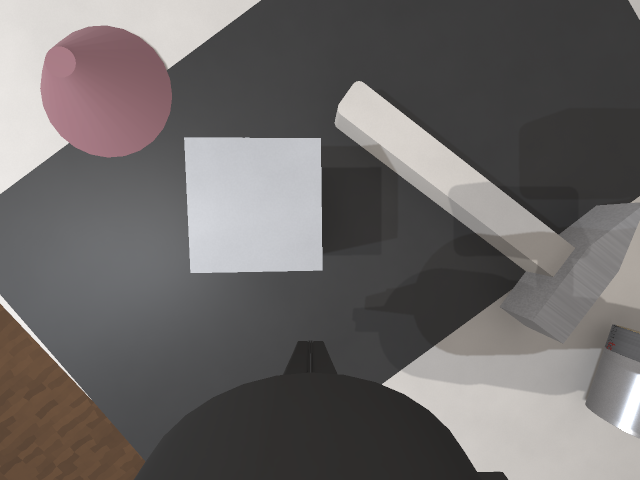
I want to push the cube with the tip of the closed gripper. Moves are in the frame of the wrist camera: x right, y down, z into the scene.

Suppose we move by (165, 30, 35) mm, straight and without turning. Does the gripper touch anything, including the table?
No.
